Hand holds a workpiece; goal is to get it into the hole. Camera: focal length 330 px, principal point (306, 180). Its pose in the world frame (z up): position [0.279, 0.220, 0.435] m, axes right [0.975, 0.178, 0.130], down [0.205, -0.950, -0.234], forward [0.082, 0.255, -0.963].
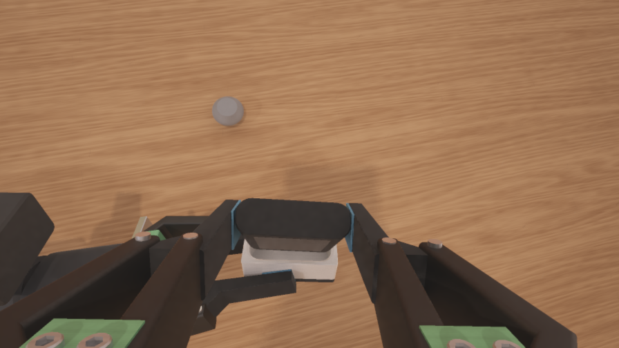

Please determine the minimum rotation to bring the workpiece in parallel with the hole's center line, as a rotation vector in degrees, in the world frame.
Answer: [-26, -6, -2]

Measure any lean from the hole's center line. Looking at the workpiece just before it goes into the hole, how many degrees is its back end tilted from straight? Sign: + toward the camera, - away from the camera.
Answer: +27°

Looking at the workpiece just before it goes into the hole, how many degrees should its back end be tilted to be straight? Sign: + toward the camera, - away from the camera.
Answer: -27°

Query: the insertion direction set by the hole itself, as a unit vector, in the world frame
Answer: [0.16, -0.51, -0.85]

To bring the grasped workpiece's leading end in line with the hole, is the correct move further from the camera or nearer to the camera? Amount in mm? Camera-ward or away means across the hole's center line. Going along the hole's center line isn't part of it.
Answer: 8.2 mm further

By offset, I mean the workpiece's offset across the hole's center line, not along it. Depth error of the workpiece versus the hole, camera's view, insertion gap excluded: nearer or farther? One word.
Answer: nearer

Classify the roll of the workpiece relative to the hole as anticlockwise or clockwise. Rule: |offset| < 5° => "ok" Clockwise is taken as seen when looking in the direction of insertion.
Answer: ok

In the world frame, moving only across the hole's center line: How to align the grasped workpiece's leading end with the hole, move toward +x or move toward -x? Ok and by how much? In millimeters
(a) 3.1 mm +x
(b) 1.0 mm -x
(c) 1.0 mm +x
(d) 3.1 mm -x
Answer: b

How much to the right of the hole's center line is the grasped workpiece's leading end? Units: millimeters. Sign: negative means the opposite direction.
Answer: 0.2
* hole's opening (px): (290, 245)
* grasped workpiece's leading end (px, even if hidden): (290, 236)
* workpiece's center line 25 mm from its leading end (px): (292, 229)
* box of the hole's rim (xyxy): [249, 233, 331, 259]
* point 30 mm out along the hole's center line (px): (290, 216)
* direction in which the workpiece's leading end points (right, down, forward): [-0.07, 0.32, 0.95]
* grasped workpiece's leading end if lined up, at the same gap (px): (290, 225)
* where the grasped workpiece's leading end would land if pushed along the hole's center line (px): (290, 256)
